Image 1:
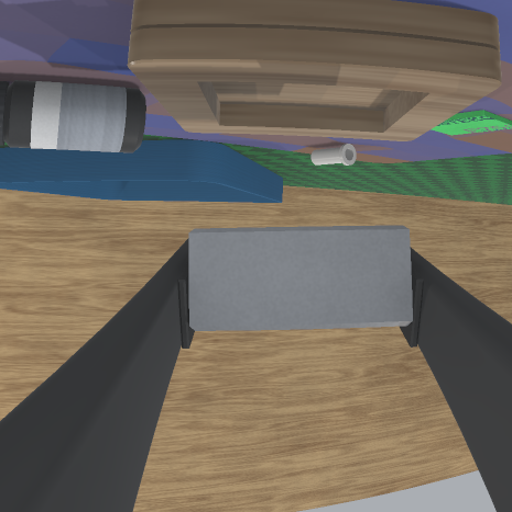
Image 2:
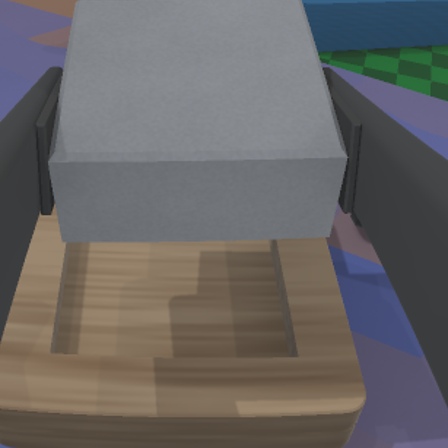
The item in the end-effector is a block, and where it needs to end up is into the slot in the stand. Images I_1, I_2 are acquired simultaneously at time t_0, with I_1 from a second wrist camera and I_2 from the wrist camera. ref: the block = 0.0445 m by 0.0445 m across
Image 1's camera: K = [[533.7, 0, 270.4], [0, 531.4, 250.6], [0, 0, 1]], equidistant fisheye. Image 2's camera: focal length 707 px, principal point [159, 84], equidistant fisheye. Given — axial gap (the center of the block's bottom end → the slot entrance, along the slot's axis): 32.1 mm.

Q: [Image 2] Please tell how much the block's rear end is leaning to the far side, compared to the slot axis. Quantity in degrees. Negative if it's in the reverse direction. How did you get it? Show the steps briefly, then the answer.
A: If it were straight, the block would be seen about 55° from end-on
It's seen about 46° from end-on
Its rear end leans 55 - 46 = 9° to the near side, so its leading end points to the far side
So: -9

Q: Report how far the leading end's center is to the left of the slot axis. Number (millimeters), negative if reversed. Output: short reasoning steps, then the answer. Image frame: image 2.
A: Leading end at [192, 152], slot at [173, 271]
Gap along the axis ≈ 32.1 mm
Pushed straight in, it lands at [182, 274]
Its miss has a component of 9.7 px right
Scale that way ≈ 4.65 px/mm
Offset = 9.7 / 4.65 = 2.1 mm
So: -2.1

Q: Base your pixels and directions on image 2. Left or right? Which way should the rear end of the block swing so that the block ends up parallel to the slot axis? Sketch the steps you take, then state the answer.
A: Leading end at [192, 152]
20 mm back along its center line: [193, 66]
If it were straight, that would be at [199, 56]
The difference has a component of 4.9 px left
At about 5.84 px/mm, that's 4.9 / 5.84 = 0.8 mm
Its rear end leans asin(0.8 / 20) = 2° that way, so its leading end points right
So: Right
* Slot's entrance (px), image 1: [307, 110]
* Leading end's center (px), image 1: [295, 240]
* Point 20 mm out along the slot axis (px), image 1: [305, 190]
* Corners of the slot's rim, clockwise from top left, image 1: [196, 81], [430, 93], [383, 132], [219, 125]
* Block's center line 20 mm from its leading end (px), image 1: [296, 323]
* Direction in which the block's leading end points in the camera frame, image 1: [-0.02, -0.99, 0.11]
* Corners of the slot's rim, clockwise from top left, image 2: [72, 198], [269, 203], [298, 356], [49, 353]
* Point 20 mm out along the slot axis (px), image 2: [178, 199]
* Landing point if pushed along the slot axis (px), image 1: [299, 109]

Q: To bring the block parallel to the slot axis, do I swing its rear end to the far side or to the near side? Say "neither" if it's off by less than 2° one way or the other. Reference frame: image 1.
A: Far side

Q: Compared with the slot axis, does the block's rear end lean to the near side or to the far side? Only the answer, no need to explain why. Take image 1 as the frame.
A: Near side
